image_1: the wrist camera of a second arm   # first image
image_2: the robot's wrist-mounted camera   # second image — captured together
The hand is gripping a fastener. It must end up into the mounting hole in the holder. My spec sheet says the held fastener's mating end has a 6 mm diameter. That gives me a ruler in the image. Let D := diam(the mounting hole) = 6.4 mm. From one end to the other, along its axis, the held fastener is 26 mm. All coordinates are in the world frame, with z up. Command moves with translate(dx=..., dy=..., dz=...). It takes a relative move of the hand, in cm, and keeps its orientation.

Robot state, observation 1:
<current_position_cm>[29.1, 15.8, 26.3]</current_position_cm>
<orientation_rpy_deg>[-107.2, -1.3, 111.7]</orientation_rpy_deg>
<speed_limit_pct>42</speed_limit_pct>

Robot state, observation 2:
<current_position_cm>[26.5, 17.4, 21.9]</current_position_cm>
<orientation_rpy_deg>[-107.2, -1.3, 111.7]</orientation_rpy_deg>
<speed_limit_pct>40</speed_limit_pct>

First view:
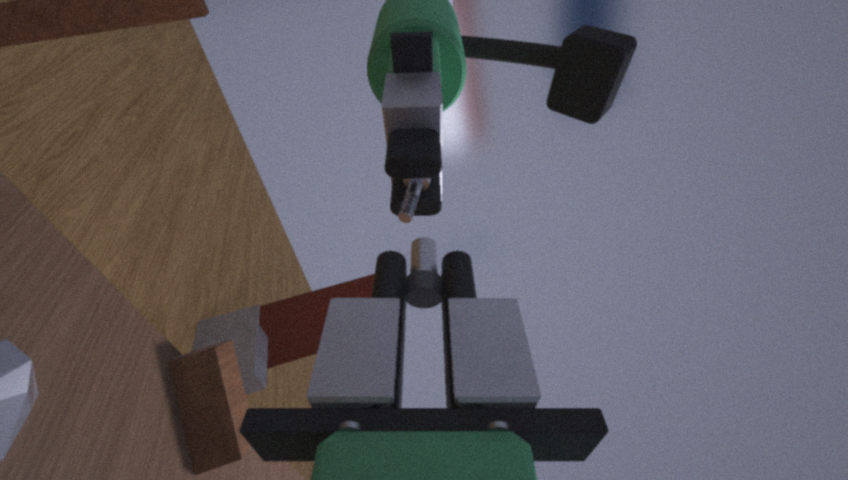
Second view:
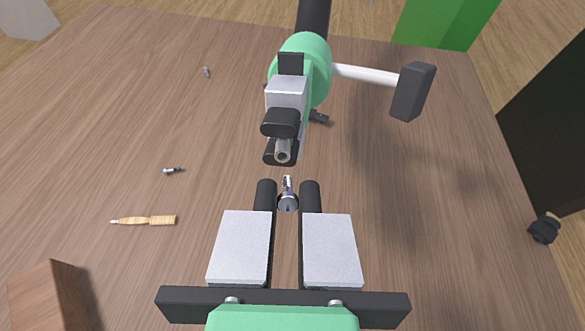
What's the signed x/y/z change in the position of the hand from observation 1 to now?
[-2.6, 1.6, -4.4]
